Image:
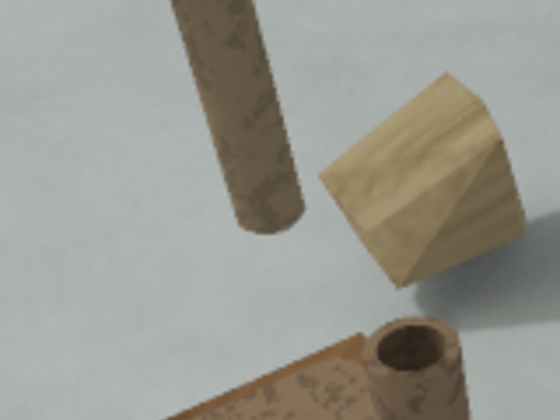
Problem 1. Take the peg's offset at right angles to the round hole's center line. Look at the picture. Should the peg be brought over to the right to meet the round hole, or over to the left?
right

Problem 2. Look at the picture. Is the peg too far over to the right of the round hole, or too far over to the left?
left

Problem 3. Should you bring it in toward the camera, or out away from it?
In toward the camera

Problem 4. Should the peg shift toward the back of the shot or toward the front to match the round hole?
Toward the front
